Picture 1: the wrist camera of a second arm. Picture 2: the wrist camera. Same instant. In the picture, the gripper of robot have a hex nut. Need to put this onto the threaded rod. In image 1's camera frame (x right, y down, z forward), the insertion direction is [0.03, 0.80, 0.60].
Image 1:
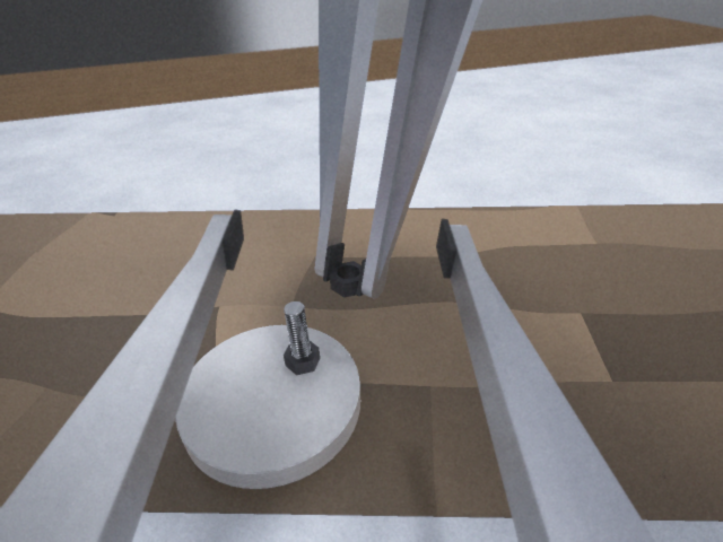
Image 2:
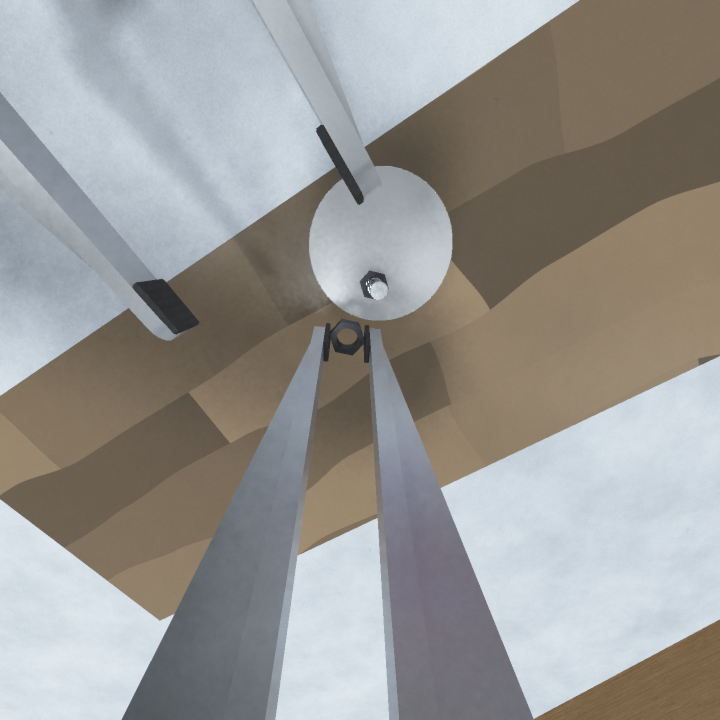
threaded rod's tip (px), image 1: [294, 307]
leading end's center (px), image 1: [349, 286]
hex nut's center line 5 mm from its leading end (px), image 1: [348, 275]
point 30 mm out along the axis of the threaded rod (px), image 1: [283, 241]
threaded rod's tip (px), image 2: [379, 290]
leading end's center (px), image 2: [347, 334]
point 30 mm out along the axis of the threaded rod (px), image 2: [387, 300]
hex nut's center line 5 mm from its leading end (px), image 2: [347, 337]
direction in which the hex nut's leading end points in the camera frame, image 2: [-0.03, -0.33, 0.94]
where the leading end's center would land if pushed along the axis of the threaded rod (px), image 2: [347, 333]
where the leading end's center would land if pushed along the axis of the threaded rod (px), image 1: [349, 292]
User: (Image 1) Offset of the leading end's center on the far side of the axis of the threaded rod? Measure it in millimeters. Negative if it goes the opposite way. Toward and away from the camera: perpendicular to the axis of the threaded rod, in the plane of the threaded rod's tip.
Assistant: 5.1
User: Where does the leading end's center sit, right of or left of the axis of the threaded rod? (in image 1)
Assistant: right
